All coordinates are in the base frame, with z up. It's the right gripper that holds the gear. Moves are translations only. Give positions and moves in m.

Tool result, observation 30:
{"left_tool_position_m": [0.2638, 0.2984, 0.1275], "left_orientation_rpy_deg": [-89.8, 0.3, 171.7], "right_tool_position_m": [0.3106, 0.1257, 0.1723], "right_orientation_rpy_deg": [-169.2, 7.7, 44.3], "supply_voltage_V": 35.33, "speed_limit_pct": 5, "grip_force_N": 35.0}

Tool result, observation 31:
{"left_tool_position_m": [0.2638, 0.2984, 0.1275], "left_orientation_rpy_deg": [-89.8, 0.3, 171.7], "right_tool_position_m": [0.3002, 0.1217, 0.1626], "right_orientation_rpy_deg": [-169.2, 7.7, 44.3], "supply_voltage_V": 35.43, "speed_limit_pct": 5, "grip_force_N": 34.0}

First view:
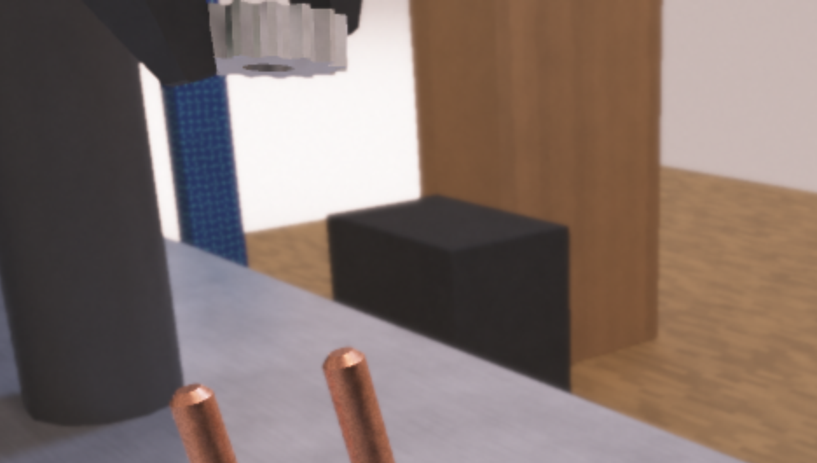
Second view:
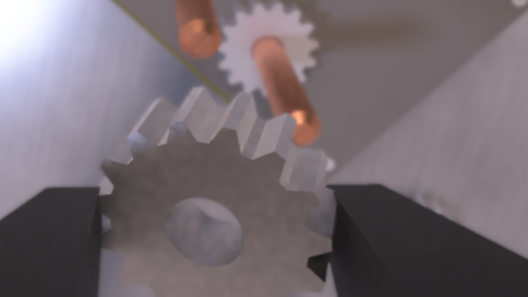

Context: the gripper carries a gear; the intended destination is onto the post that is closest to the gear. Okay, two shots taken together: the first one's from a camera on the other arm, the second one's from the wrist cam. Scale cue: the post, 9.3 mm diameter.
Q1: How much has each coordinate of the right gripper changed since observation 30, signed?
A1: [-0.0104, -0.0040, -0.0097]
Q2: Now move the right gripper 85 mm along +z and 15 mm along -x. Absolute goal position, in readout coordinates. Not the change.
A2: [0.2852, 0.1217, 0.2476]
